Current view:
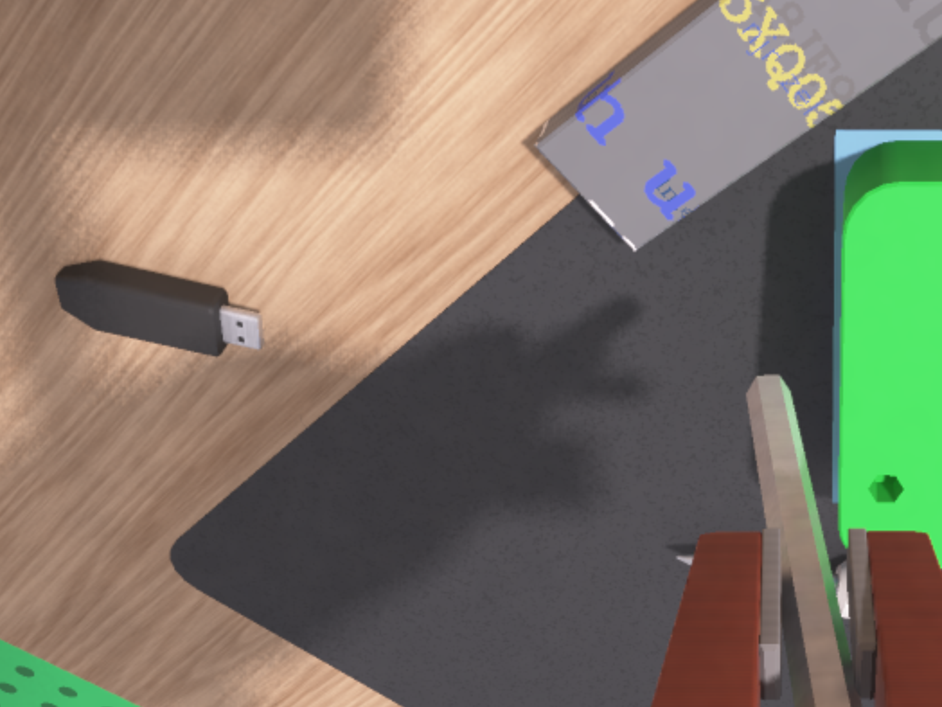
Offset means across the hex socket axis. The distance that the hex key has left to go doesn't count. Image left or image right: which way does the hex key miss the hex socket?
Image left

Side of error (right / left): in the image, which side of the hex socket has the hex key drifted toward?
Left

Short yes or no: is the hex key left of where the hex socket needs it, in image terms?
Yes

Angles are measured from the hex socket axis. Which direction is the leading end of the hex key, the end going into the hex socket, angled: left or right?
left

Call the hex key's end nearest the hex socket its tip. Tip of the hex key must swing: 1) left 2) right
2

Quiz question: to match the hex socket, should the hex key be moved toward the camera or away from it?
Away from it
